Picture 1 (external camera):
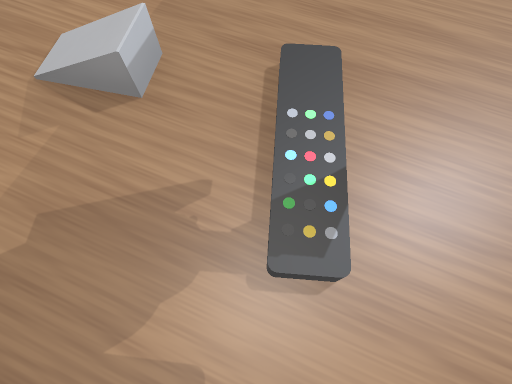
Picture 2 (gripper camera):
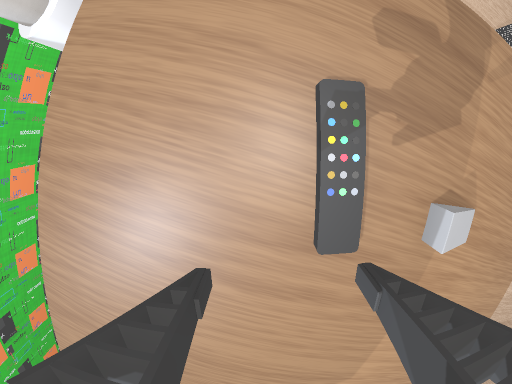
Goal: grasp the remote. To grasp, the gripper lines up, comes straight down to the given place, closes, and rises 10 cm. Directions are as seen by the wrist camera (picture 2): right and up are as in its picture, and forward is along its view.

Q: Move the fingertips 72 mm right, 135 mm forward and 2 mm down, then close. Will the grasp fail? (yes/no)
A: no

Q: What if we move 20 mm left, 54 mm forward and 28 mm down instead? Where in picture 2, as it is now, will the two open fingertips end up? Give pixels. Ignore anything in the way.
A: (198, 288) and (294, 289)

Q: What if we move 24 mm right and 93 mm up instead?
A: (266, 70) and (394, 79)

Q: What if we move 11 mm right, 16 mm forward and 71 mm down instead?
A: (240, 374) and (347, 367)

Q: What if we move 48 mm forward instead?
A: (224, 251) and (327, 249)

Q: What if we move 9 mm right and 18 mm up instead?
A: (231, 238) and (376, 233)

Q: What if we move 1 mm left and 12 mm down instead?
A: (210, 300) and (351, 295)

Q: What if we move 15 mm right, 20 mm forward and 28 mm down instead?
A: (247, 312) and (361, 305)

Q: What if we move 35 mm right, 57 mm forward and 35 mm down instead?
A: (277, 297) and (365, 290)
